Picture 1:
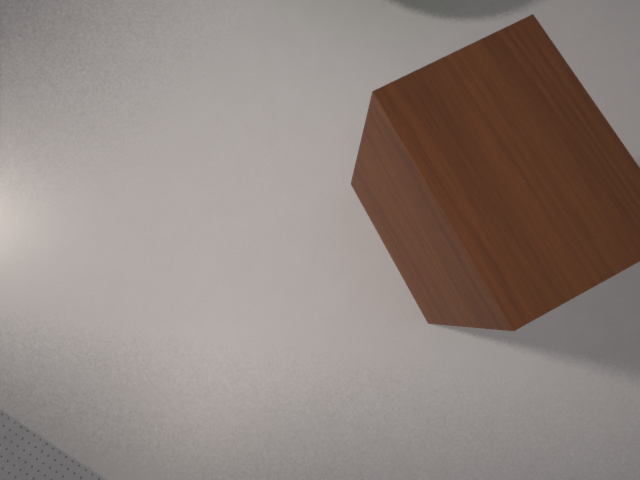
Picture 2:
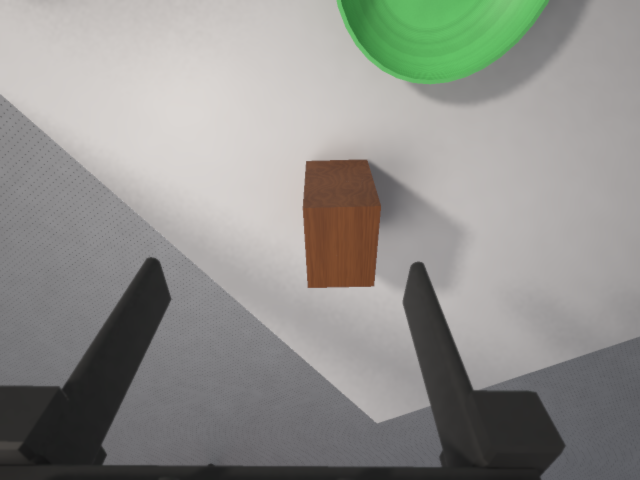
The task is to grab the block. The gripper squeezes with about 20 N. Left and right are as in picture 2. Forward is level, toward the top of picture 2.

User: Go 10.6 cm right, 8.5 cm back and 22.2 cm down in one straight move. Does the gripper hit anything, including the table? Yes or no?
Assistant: Yes
